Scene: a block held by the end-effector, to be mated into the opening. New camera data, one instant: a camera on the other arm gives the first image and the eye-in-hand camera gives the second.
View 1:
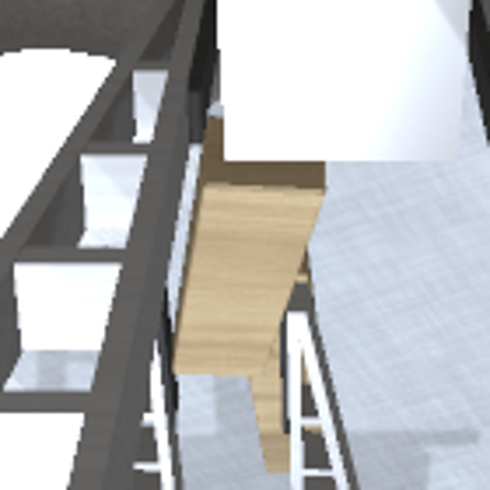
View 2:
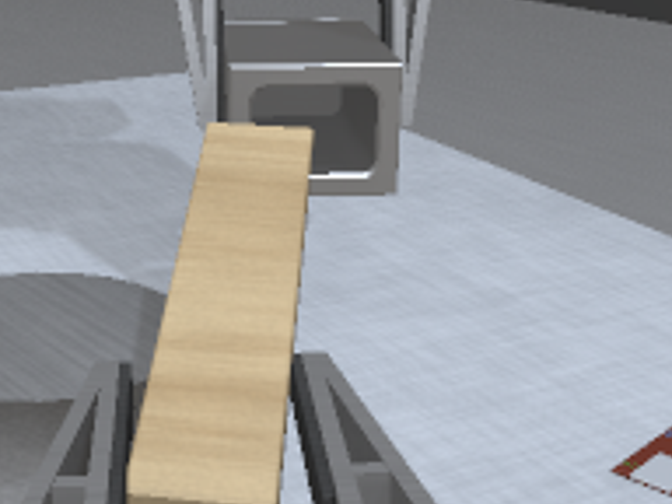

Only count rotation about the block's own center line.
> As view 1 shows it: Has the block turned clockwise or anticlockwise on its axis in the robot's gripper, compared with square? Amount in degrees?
3° anticlockwise

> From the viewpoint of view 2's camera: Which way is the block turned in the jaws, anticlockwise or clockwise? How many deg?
3° clockwise

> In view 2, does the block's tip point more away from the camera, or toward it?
Away

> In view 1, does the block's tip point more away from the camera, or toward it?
Toward

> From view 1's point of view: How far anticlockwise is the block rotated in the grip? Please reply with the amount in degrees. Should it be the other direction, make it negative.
+3
